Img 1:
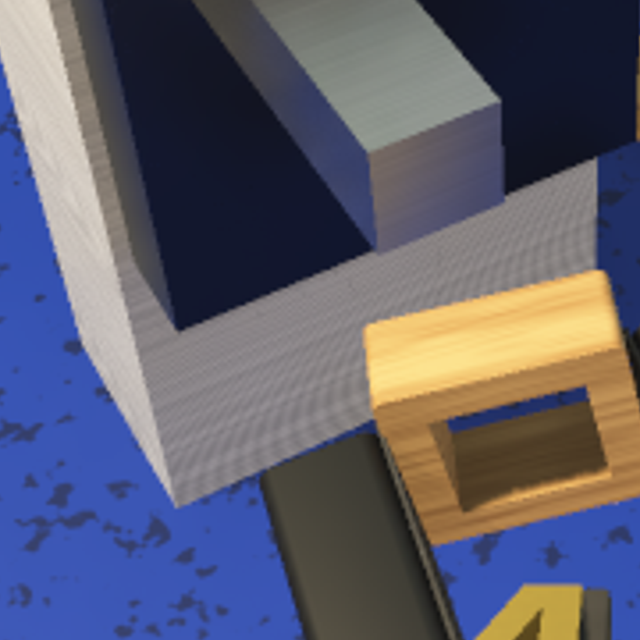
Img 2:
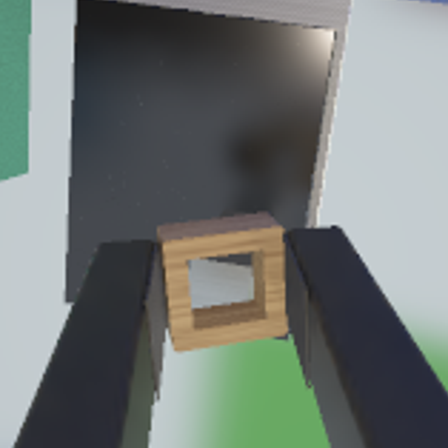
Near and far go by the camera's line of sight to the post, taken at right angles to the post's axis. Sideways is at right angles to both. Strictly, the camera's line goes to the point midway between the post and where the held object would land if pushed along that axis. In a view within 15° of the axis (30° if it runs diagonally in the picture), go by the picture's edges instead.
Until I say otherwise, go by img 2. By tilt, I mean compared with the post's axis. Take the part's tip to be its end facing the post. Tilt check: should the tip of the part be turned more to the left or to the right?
right
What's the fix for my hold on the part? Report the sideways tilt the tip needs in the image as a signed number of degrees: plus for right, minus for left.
21°
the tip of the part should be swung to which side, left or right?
right
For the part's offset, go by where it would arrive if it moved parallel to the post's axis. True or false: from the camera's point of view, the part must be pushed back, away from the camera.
True
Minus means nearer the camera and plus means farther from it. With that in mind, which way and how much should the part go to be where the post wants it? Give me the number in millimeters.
+12.7 mm
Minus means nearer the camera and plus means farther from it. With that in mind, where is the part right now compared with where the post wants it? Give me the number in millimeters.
-12.7 mm
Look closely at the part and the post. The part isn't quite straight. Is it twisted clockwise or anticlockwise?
anticlockwise
